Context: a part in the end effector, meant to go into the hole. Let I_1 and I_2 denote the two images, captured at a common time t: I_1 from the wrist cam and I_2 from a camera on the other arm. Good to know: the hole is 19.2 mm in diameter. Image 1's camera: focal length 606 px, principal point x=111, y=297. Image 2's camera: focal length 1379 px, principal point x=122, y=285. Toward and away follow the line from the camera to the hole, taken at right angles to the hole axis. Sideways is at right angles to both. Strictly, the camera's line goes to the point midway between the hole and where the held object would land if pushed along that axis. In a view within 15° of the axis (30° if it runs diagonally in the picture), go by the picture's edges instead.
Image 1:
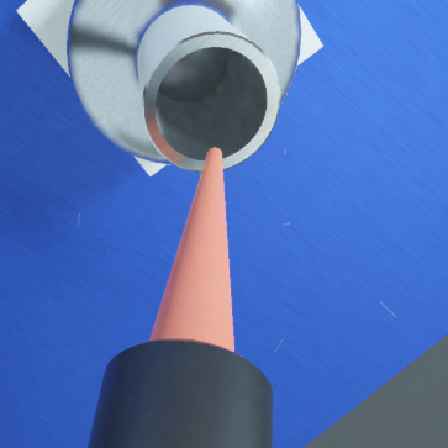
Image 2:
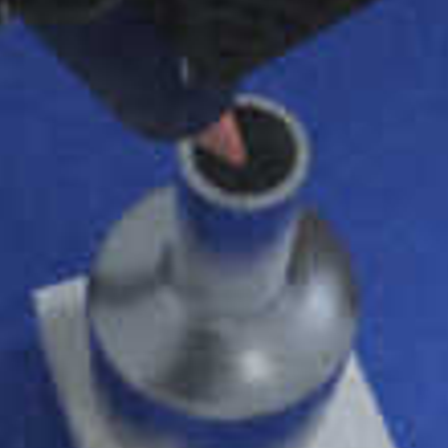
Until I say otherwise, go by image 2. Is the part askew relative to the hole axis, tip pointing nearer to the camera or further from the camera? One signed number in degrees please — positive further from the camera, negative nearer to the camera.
18
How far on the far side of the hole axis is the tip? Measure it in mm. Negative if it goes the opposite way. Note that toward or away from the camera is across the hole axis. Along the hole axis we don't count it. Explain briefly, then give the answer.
Image 2: tip at x=237, y=157, hole at x=244, y=149
Image 1: tip at x=214, y=153, hole at x=210, y=106
Let g be the gap along the axis, d the offset away from image 2's camera, and s the offset to the right in image 2
s ≈ -1.0 mm
In image 2 it looks -1.6 mm out along the axis: 0.52 g + 0.85 d = -1.6
In image 1 it looks 7.0 mm out along the axis: 0.26 g - 0.91 d + 0.32 s = 7.0
Solving: g = 6.9 mm, d = -6.1 mm
So: -6.1
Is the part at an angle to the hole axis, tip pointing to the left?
no
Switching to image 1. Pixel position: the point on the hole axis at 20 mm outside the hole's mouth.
x=227, y=139
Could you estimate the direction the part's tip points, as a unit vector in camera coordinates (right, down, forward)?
[0.18, -0.76, 0.63]
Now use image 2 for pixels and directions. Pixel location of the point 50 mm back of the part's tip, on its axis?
x=166, y=65
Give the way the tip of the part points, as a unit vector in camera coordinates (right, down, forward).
[0.27, 0.17, 0.95]
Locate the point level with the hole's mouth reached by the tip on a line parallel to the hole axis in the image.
x=234, y=177
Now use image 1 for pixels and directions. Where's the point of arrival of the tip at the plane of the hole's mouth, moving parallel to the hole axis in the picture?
x=209, y=141
